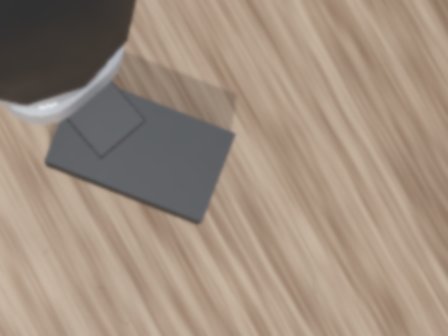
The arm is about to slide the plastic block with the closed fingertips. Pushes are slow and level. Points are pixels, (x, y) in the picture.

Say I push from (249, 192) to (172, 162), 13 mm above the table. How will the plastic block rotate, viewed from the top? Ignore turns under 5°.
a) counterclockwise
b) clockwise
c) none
c
